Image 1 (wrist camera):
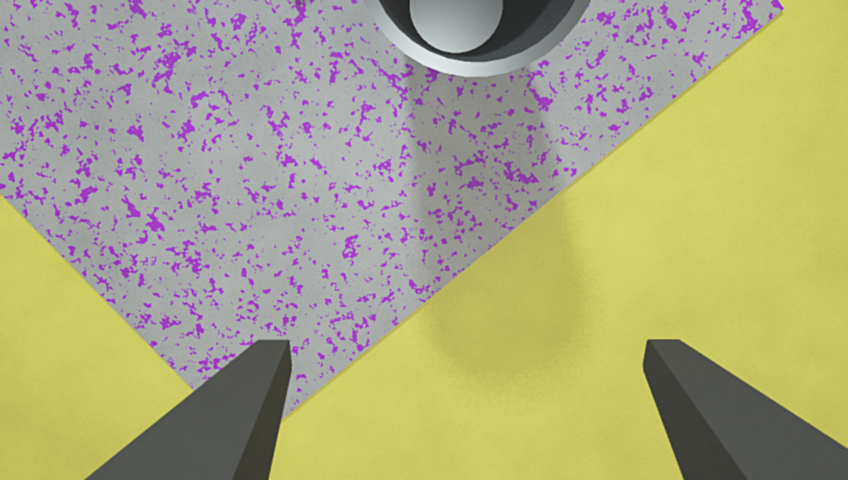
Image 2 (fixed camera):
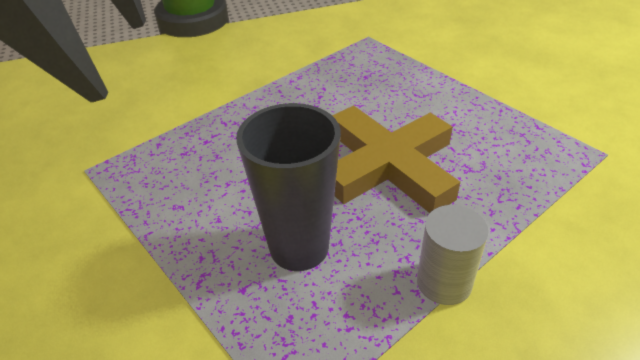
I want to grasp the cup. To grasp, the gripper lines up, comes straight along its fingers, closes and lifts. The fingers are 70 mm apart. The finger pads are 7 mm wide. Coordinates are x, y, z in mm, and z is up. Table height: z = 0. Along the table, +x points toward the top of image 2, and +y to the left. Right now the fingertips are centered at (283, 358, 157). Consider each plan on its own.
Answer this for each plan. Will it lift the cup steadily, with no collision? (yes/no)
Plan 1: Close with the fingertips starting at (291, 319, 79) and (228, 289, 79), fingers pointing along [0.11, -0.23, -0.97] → no
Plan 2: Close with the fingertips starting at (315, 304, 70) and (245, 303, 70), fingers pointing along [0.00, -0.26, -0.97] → no
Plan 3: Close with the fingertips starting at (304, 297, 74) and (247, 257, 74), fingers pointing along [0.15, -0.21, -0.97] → yes
